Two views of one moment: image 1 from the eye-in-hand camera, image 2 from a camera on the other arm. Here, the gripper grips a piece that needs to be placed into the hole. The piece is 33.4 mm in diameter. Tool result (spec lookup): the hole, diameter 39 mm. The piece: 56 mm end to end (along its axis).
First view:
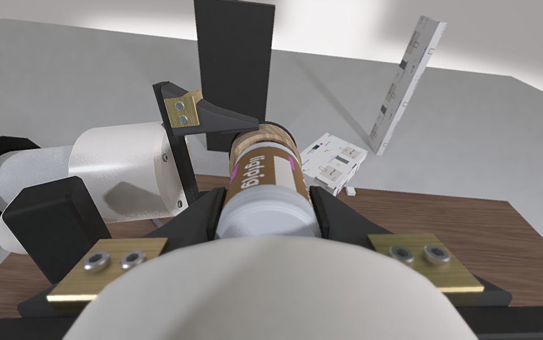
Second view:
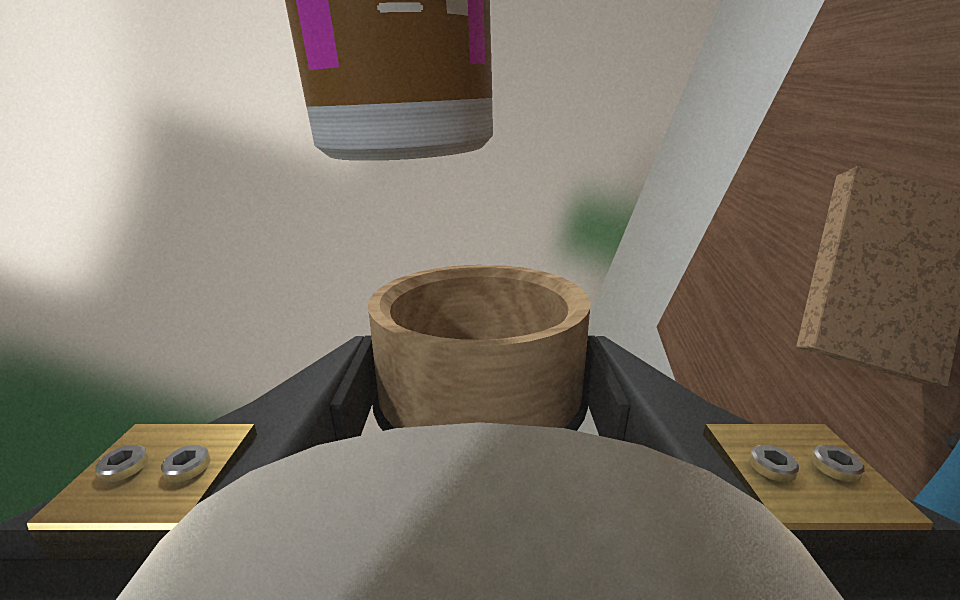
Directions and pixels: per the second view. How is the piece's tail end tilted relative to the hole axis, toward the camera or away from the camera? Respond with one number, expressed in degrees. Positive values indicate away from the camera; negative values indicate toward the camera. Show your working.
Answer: Leading end at (407, 149)
20 mm back along its center line: (393, 27)
If it were straight, that would be at (399, 29)
The difference has a component of 2.2 px toward the camera
At about 1.44 px/mm, that's 2.2 / 1.44 = 1.5 mm
Its tail end leans asin(1.5 / 20) = 4° that way, so its leading end points away from the camera
Final answer: -4
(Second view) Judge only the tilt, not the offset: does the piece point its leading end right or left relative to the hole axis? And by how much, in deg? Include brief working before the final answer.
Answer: Leading end at (407, 149)
20 mm back along its center line: (393, 27)
If it were straight, that would be at (399, 29)
The difference has a component of 4.5 px left
At about 5.78 px/mm, that's 4.5 / 5.78 = 0.8 mm
Its tail end leans asin(0.8 / 20) = 2° that way, so its leading end points right
Final answer: 2° right
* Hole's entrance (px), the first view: (265, 169)
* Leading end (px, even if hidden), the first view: (267, 171)
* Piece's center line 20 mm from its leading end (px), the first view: (267, 191)
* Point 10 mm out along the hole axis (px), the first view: (267, 176)
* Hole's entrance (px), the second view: (479, 295)
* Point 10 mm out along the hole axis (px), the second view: (478, 251)
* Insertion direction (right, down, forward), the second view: [0.01, 0.93, 0.36]
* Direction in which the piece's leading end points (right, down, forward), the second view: [0.04, 0.90, 0.44]
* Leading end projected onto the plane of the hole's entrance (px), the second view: (417, 296)
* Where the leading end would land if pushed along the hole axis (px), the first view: (263, 149)
